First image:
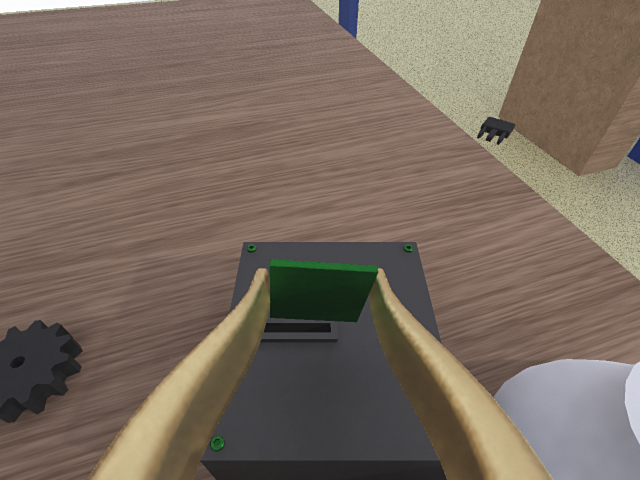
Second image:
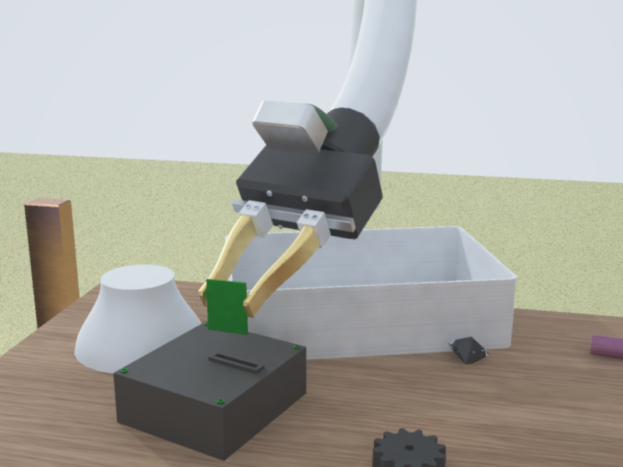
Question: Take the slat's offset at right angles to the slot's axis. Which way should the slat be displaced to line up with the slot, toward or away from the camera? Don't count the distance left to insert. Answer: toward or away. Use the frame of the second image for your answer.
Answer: toward

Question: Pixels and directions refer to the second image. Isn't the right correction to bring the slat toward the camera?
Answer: Yes

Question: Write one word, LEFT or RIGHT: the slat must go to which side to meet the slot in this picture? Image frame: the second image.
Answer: RIGHT

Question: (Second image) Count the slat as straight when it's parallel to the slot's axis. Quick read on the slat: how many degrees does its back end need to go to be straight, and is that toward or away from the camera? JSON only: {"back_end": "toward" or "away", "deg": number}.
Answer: {"back_end": "toward", "deg": 9}

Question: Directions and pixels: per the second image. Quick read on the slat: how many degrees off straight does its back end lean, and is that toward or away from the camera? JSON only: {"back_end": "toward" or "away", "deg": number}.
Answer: {"back_end": "away", "deg": 9}
